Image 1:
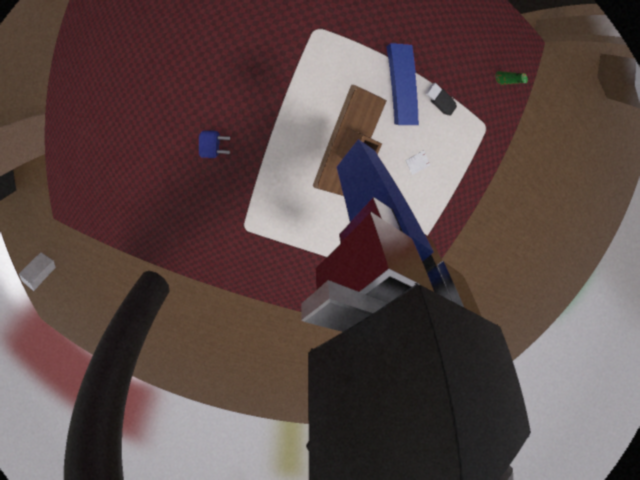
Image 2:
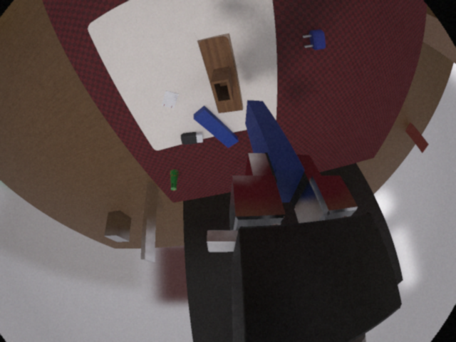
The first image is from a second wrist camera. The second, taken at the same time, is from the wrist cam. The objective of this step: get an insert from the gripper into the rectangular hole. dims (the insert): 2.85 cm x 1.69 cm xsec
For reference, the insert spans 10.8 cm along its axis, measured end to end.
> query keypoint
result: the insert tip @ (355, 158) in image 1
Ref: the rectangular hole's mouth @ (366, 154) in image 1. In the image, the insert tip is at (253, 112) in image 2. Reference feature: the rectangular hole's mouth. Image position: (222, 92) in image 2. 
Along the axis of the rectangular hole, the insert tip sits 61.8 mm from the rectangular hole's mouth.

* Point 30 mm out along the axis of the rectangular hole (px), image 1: (378, 162)
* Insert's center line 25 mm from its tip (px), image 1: (362, 173)
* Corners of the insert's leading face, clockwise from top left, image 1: (358, 139), (375, 151), (353, 177), (336, 167)
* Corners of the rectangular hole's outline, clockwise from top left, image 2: (213, 84), (226, 82), (230, 99), (218, 101)
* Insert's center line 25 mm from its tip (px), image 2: (258, 122)
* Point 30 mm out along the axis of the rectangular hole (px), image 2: (221, 102)
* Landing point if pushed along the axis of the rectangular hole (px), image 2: (249, 88)
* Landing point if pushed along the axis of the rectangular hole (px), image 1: (335, 143)
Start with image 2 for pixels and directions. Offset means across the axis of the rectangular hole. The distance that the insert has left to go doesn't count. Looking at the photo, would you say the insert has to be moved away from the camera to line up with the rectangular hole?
Yes
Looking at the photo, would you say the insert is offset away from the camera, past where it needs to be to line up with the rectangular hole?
No
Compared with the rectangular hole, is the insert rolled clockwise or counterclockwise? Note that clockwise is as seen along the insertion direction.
Clockwise
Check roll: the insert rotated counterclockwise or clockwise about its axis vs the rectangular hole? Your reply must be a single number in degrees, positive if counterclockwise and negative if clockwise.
-12
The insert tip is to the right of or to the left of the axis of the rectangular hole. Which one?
Right
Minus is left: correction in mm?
-37.2 mm
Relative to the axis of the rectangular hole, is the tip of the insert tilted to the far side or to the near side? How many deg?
Far side, 11°
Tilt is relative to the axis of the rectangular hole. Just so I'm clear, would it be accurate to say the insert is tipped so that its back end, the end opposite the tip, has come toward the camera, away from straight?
Yes
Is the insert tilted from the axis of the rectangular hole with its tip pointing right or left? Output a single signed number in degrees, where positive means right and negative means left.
-4
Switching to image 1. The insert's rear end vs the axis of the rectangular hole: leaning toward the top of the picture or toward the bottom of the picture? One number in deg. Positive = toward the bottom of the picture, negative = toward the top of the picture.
8
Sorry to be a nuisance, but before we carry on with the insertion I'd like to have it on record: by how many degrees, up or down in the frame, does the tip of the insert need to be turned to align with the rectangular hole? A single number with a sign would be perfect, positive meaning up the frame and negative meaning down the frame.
-8°
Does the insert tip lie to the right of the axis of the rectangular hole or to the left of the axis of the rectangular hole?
Left
